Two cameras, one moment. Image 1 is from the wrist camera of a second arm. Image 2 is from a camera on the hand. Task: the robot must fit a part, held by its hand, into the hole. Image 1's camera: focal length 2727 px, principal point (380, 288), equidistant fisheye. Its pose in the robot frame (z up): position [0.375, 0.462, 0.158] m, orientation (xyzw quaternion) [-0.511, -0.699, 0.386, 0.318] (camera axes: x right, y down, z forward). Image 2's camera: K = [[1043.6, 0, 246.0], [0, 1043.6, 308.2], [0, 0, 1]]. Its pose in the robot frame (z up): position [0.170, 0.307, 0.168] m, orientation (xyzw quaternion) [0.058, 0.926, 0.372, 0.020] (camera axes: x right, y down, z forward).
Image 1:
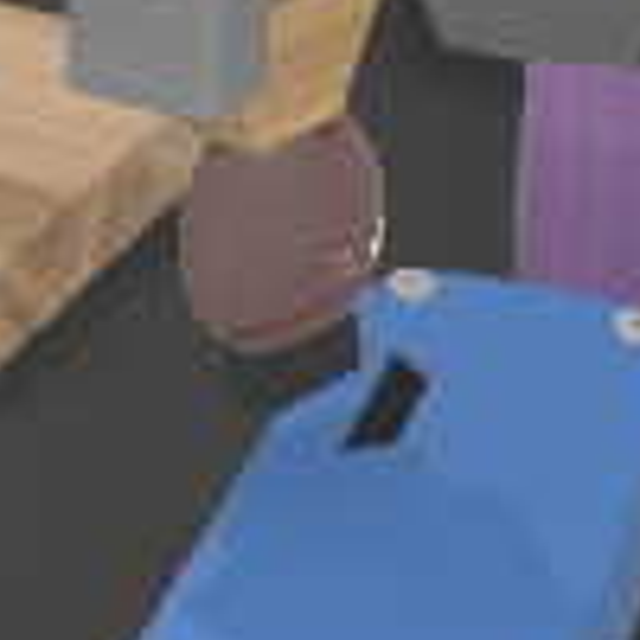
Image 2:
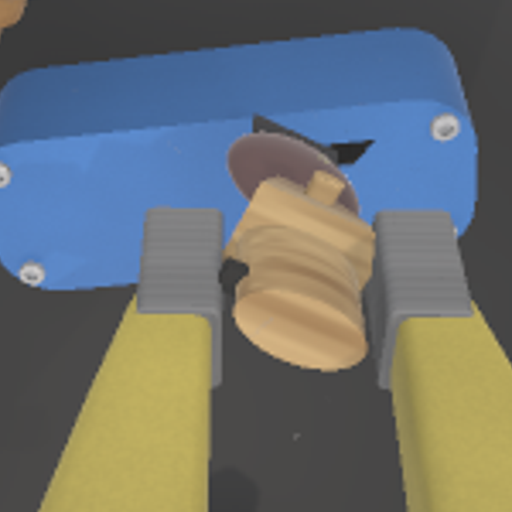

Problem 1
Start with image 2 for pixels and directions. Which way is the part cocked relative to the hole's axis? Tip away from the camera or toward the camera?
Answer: away
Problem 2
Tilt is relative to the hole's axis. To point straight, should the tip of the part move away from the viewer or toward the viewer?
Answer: toward
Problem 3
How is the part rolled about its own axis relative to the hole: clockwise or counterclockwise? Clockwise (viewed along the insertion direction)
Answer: clockwise
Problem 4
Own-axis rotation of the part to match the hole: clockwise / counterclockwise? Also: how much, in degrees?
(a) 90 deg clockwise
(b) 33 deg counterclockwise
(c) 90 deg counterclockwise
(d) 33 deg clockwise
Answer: b
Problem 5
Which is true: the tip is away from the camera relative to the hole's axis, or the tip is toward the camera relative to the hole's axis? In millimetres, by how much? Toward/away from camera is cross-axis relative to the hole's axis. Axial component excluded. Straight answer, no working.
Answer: toward, 6.4 mm
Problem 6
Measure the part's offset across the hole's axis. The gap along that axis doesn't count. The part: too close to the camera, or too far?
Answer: Too close
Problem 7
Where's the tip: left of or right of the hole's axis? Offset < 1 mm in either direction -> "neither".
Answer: left
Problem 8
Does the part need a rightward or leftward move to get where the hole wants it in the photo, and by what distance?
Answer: Rightward, 4.4 mm
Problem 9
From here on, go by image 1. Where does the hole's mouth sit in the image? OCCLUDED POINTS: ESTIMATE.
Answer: (389, 405)
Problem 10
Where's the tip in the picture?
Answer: (309, 386)
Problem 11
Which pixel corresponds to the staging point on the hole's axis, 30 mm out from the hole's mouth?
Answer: (407, 112)
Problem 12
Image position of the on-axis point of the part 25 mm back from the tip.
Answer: (268, 135)
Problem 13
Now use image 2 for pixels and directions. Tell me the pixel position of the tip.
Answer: (291, 138)
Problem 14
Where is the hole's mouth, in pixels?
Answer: (320, 156)
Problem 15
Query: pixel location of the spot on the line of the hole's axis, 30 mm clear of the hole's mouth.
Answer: (331, 275)
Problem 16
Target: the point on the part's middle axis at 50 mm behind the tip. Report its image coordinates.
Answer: (299, 305)
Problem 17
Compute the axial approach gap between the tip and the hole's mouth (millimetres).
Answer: 3.2 mm
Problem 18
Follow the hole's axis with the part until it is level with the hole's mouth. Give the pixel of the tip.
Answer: (290, 127)
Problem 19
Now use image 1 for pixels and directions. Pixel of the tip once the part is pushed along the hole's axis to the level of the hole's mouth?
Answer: (308, 416)
